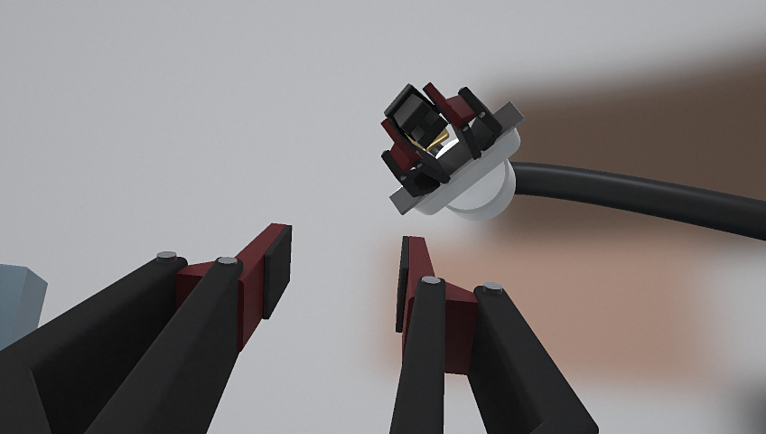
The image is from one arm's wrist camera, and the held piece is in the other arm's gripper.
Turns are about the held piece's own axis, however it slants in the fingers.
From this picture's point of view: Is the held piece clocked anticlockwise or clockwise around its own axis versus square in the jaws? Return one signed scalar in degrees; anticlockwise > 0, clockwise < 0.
10
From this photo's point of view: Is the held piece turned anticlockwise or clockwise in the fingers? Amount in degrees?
10° anticlockwise
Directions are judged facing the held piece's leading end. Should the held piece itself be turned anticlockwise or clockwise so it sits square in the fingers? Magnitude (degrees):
10° clockwise
